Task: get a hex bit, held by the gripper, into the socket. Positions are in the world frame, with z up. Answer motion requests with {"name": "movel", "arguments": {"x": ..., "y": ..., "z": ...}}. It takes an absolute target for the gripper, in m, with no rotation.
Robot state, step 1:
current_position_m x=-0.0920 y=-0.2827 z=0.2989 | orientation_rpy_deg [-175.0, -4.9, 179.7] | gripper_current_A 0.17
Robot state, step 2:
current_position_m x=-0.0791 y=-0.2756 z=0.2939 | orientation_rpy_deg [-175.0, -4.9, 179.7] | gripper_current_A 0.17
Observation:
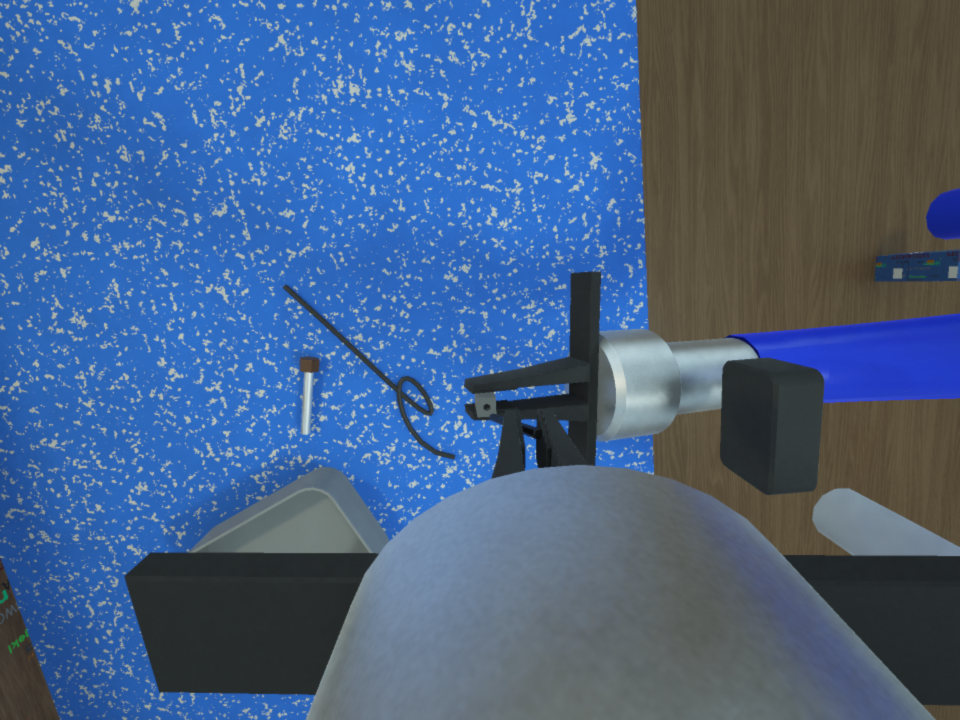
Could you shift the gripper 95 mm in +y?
{"name": "movel", "arguments": {"x": -0.0791, "y": -0.1806, "z": 0.2939}}

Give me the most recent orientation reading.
[-175.0, -4.9, 179.7]
